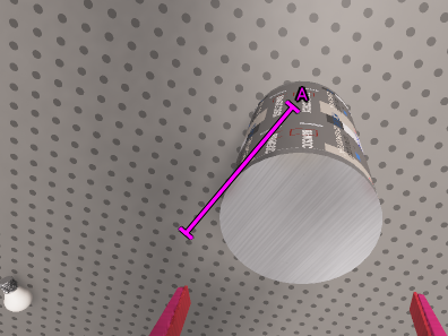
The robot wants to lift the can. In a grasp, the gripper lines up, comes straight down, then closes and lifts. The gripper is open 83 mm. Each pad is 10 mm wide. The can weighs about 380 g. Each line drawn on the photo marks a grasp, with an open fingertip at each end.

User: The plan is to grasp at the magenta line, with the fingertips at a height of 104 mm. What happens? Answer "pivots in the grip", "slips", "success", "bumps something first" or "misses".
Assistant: slips
